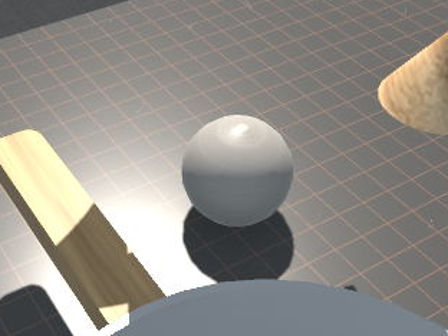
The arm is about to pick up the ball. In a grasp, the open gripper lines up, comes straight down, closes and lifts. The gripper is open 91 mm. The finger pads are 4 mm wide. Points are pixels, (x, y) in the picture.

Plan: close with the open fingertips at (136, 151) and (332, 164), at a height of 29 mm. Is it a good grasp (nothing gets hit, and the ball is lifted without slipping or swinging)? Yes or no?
Yes
